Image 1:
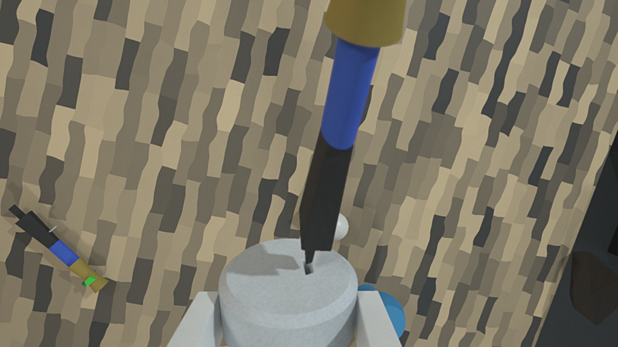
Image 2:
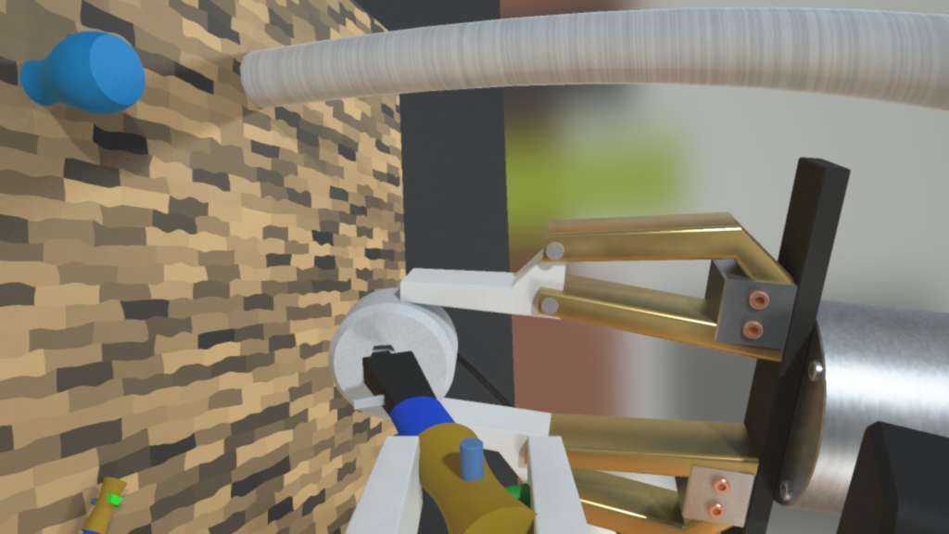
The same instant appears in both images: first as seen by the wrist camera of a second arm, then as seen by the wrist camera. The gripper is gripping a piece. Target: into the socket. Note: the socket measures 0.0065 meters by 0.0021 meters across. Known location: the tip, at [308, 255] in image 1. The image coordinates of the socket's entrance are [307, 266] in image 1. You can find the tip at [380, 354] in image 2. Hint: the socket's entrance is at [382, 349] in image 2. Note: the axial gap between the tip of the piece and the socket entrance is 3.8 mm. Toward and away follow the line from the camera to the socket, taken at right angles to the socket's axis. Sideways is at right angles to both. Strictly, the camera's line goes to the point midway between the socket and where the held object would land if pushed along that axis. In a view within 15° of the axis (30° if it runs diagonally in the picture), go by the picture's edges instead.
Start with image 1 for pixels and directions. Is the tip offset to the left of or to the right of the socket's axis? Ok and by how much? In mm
0 mm
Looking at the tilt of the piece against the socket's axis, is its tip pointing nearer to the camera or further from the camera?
further
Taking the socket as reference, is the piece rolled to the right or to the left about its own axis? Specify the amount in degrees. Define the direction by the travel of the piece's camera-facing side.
left, 3°
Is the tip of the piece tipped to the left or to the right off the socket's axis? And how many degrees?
left, 7°
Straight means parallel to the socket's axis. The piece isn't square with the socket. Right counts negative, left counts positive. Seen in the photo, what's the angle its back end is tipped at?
-7°
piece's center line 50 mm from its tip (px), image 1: [346, 95]
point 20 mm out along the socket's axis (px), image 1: [309, 200]
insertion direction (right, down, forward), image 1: [-0.01, 0.91, 0.41]
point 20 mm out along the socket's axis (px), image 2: [369, 381]
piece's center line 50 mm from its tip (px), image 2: [425, 426]
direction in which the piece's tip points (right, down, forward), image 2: [-0.32, -0.17, 0.93]
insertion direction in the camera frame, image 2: [0.04, -0.29, 0.96]
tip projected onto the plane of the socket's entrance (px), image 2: [382, 349]
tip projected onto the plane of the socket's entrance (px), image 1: [308, 266]
